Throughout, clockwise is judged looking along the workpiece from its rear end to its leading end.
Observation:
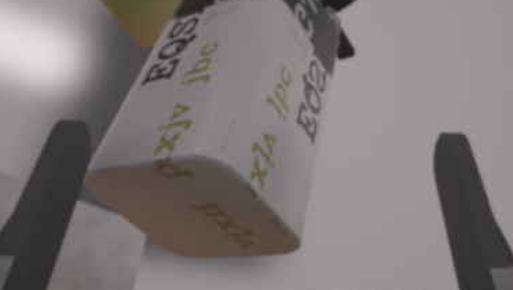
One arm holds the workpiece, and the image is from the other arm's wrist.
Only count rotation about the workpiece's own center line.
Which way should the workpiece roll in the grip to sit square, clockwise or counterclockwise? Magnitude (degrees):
Clockwise, 3°

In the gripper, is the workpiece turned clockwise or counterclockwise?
Counterclockwise
